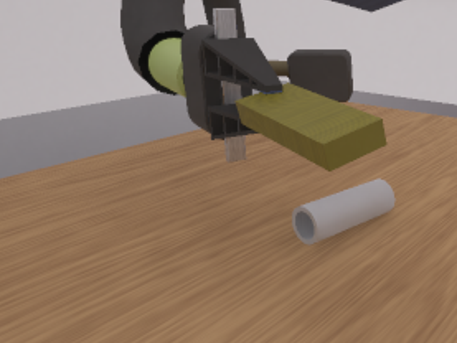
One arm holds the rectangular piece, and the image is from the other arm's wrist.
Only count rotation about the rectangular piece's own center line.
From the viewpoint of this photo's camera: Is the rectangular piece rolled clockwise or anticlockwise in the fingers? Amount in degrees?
13 degrees anticlockwise
